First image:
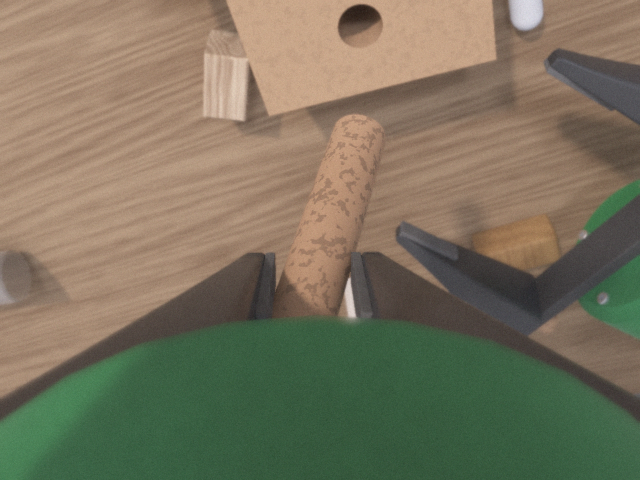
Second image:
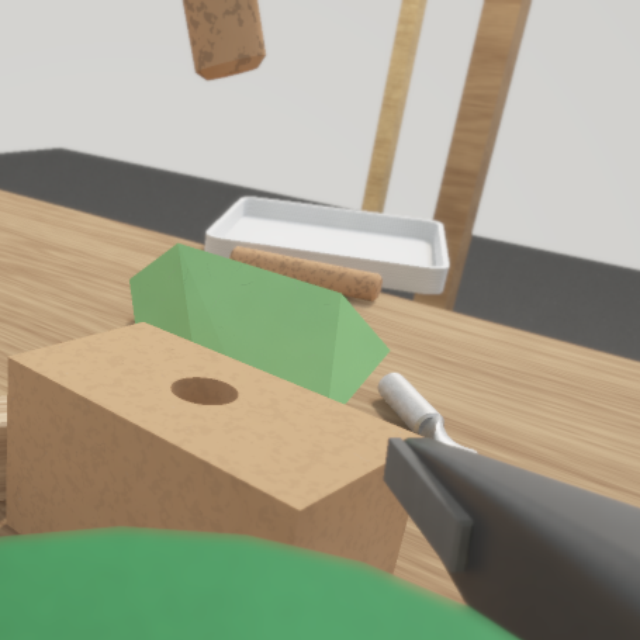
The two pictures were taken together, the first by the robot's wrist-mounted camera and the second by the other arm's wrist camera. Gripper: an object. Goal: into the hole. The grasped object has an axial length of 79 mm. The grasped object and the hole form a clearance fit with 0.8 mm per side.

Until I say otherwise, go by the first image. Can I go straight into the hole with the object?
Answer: No. Swing the object's rear end 17° right and 8° towards the camera, pivoting on its leading end. Shift the object 4.0 mm right and 0.8 mm away from the camera. Then slide it straight in.
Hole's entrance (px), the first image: (360, 26)
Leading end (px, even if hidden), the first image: (361, 130)
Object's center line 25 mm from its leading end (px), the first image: (338, 202)
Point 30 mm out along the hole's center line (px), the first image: (366, 67)
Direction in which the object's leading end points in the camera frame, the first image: [0.26, -0.77, 0.58]
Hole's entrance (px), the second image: (204, 390)
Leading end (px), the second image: (232, 74)
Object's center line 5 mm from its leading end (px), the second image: (227, 46)
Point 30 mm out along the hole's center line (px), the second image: (220, 259)
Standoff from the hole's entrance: 65.5 mm
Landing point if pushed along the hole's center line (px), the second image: (195, 383)
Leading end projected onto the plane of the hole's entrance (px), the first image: (348, 26)
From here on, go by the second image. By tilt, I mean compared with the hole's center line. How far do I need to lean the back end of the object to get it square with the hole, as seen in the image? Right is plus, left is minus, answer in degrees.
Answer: 17°
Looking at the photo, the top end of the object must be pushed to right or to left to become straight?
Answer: right
